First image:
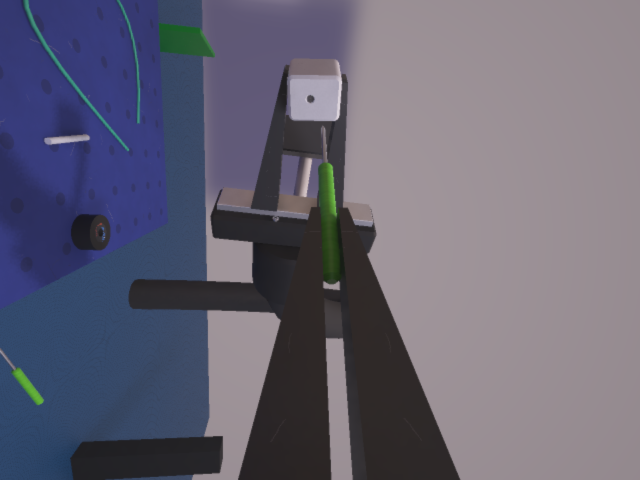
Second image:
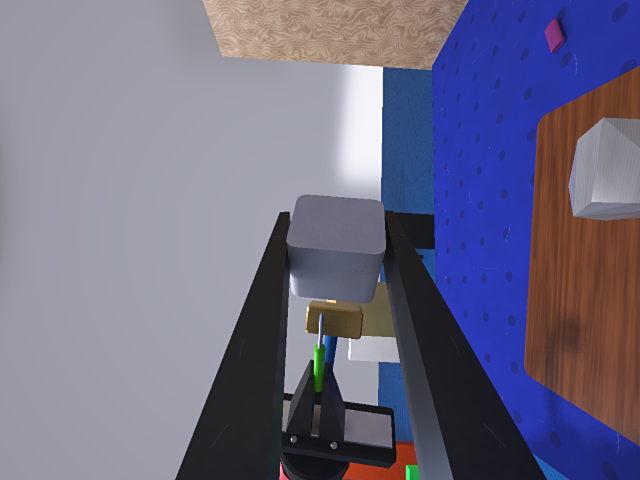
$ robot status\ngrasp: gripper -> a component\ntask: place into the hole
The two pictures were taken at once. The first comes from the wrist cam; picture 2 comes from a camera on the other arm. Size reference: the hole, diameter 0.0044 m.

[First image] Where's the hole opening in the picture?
[310, 99]
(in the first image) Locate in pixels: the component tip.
[322, 125]
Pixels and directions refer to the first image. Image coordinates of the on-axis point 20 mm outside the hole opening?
[309, 115]
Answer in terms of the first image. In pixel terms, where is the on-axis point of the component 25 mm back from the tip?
[324, 154]
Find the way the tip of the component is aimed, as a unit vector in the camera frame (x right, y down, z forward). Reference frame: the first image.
[-0.01, -0.76, 0.65]
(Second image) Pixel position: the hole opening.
[340, 273]
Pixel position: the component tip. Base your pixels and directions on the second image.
[321, 312]
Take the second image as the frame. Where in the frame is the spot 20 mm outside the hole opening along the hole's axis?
[337, 301]
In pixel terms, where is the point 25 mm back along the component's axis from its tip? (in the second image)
[320, 338]
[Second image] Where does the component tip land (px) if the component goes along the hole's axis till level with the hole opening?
[323, 273]
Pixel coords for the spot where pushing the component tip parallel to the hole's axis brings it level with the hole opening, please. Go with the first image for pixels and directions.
[321, 100]
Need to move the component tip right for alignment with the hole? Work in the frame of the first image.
no
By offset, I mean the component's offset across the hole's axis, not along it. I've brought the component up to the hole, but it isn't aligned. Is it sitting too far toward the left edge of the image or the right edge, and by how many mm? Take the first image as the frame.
The right edge, 6.7 mm
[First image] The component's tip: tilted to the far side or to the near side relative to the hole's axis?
near side
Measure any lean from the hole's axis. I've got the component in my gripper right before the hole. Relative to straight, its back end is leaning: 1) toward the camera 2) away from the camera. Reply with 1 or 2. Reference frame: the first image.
2
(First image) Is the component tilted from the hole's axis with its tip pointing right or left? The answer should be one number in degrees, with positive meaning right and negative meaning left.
-1
